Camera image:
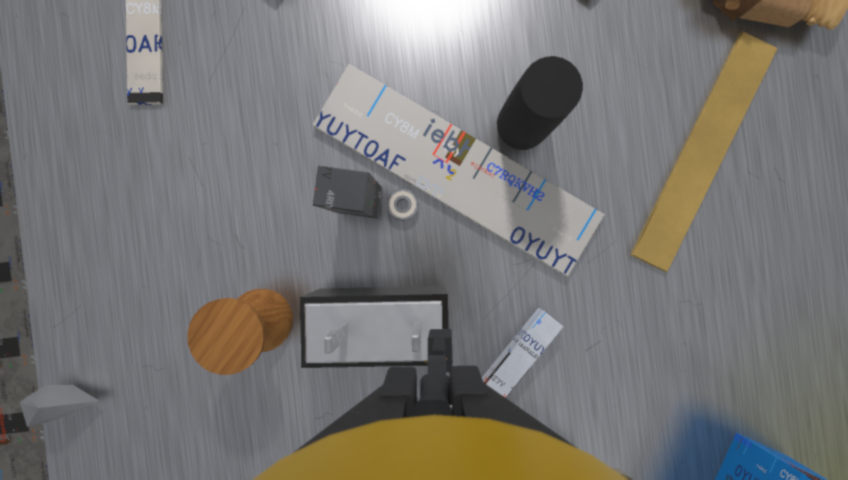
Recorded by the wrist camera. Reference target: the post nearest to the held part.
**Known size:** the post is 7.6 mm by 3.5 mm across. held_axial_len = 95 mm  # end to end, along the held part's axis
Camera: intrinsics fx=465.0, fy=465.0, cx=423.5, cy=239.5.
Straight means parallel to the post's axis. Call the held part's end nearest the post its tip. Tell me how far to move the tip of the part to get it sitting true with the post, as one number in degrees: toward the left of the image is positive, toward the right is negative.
2.6°
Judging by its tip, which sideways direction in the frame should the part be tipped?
Left
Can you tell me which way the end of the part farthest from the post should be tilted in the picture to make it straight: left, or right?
Right
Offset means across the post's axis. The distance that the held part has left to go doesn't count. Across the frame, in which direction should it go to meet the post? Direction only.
left
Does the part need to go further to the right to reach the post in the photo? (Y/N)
N
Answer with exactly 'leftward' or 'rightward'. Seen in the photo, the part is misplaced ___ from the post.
rightward
